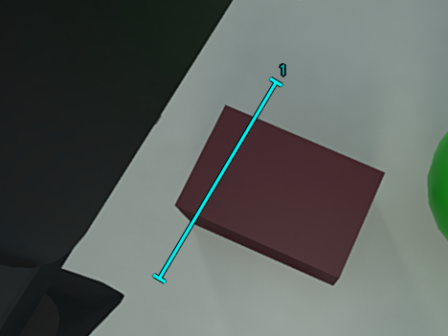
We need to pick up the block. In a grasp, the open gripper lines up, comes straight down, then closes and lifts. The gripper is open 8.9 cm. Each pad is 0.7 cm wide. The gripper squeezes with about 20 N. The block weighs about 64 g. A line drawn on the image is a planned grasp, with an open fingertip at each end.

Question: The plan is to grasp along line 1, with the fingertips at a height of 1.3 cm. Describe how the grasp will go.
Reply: It's held firmly, and lifts cleanly.
